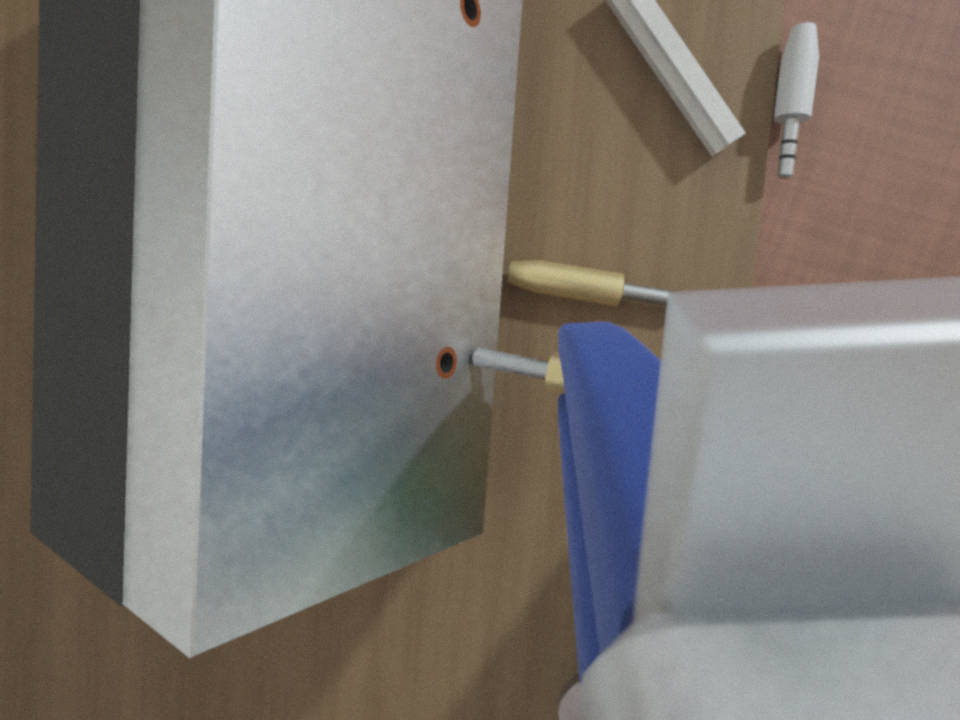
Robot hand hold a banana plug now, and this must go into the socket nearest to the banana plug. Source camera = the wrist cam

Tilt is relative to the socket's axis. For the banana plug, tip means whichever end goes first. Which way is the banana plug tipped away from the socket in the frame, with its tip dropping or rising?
rising

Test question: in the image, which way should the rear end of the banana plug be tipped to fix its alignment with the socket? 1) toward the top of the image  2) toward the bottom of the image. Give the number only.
1

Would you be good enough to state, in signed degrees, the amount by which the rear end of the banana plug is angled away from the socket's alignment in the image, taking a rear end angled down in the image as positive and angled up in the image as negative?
+3°

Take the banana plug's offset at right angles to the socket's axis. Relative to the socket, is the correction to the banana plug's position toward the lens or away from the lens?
Toward the lens

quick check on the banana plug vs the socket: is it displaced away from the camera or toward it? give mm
away from the camera, 9 mm

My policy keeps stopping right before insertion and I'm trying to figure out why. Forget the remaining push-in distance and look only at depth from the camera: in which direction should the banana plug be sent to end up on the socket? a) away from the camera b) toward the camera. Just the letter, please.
b

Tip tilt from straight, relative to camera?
12° toward the camera.

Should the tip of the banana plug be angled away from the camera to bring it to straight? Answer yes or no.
yes

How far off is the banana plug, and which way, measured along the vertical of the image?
2 mm toward the top
